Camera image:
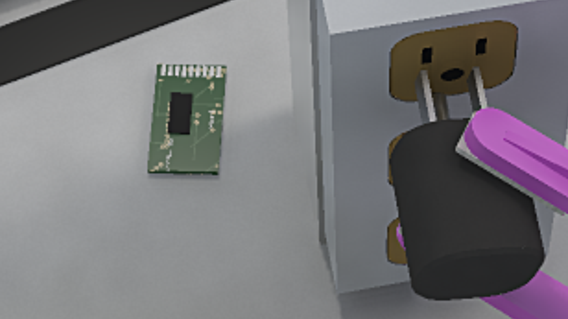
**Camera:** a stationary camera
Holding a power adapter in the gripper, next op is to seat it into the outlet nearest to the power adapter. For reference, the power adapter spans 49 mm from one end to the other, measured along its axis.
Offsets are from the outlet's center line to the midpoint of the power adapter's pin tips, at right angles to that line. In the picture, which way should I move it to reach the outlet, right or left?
right
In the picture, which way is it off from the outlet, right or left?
left
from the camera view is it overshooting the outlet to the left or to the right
to the left
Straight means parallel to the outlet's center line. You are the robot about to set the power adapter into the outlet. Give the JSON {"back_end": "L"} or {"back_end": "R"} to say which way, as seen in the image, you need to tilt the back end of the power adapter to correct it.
{"back_end": "R"}
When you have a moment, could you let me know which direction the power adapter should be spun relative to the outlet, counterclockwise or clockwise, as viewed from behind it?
Counterclockwise
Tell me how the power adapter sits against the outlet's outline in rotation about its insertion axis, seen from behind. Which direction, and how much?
Clockwise, 11 degrees
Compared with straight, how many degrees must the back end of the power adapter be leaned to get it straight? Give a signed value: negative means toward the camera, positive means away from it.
-2°
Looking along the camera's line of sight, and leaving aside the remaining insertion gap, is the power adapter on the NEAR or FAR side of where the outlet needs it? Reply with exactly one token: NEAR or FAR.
FAR
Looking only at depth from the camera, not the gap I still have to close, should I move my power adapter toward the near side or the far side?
Toward the near side.
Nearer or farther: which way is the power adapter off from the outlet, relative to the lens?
Farther
